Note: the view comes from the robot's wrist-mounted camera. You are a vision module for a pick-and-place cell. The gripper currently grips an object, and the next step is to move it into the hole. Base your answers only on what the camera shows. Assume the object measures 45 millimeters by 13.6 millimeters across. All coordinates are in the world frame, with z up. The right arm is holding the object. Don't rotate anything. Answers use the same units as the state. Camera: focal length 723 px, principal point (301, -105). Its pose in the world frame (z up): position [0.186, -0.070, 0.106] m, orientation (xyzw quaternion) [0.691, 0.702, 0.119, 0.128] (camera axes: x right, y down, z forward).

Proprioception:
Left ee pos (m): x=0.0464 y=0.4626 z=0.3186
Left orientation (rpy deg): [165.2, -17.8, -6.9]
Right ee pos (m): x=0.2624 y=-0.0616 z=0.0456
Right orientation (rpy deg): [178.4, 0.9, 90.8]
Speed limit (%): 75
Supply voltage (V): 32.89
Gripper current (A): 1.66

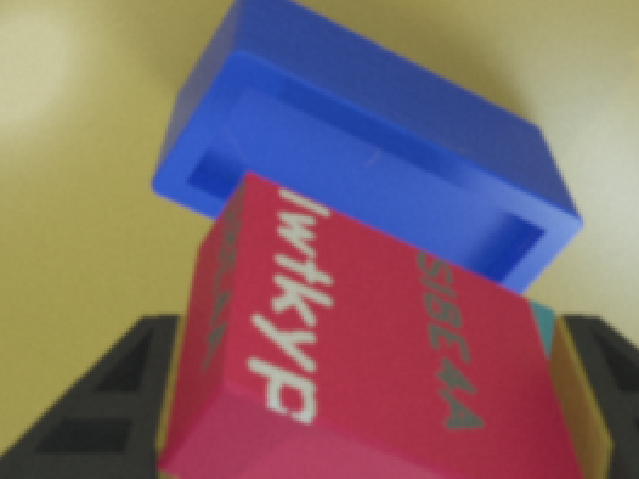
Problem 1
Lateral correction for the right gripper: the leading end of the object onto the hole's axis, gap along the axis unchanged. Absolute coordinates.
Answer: x=0.2648 y=-0.0618 z=0.0456

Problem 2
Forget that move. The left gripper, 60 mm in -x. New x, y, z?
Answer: x=-0.0136 y=0.4626 z=0.3186
